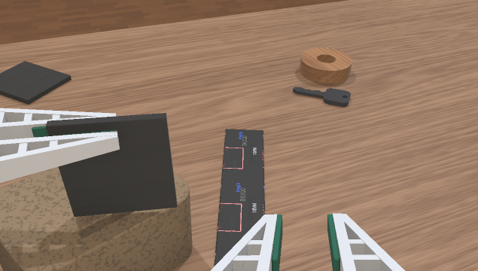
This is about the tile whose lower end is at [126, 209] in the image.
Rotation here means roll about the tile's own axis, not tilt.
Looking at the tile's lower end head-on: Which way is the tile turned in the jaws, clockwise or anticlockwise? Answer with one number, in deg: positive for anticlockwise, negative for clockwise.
6
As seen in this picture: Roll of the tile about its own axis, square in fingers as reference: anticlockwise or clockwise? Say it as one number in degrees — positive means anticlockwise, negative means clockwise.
-6
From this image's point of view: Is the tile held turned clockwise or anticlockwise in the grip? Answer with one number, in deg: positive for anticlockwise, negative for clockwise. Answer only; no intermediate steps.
-6
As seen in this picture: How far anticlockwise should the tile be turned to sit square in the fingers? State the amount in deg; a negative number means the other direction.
6
